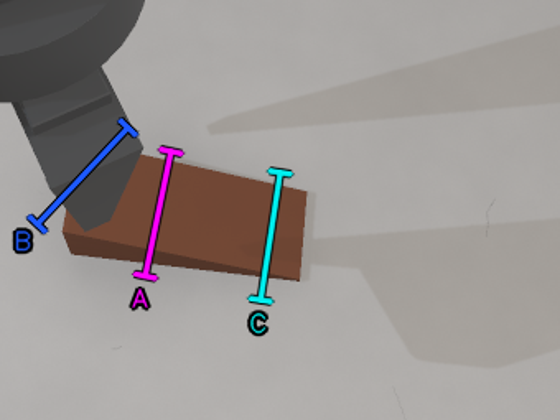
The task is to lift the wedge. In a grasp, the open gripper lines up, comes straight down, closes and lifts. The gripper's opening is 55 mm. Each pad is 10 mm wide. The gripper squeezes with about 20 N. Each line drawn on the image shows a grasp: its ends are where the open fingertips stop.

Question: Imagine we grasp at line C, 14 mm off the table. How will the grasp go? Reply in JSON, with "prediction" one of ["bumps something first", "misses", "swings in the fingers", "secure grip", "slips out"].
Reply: {"prediction": "misses"}
